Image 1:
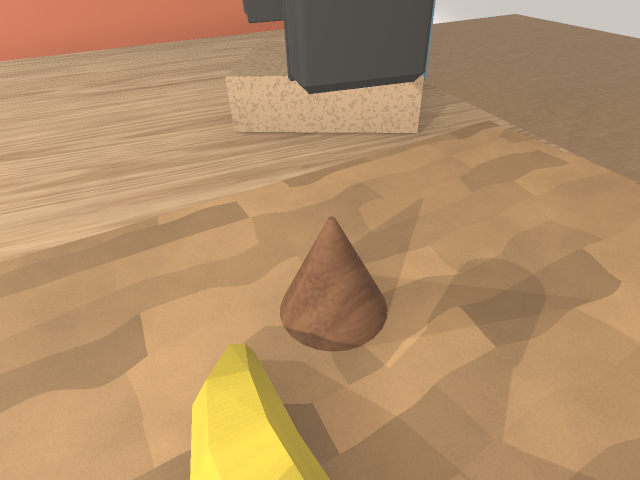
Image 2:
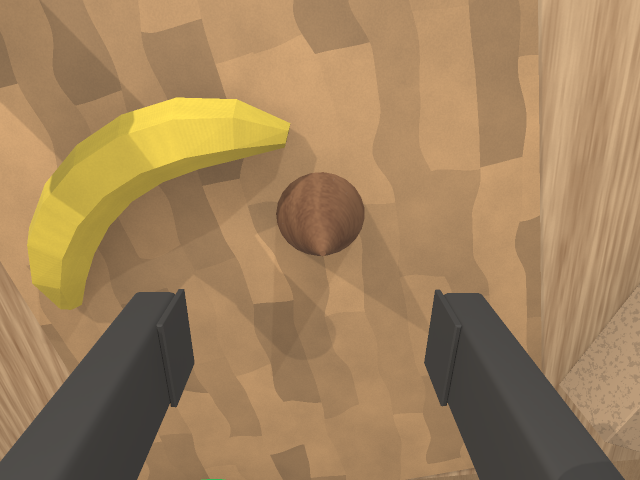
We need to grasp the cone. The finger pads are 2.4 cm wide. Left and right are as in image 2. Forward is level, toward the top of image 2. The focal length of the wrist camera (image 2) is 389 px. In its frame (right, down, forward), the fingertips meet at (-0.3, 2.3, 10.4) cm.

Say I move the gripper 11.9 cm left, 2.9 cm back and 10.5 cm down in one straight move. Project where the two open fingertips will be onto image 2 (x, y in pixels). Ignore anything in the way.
(30, 258) and (150, 258)

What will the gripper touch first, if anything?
The banana

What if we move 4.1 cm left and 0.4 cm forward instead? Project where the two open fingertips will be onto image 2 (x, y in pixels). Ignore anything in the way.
(28, 316) and (275, 316)

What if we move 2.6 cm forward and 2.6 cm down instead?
(204, 204) and (414, 206)

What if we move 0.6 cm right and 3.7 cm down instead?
(237, 264) and (416, 265)

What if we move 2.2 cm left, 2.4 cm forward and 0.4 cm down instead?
(93, 238) and (347, 239)

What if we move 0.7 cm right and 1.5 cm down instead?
(228, 297) and (438, 298)

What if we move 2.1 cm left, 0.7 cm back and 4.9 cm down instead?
(175, 268) and (340, 268)

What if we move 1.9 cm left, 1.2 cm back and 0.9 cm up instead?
(112, 385) and (361, 384)
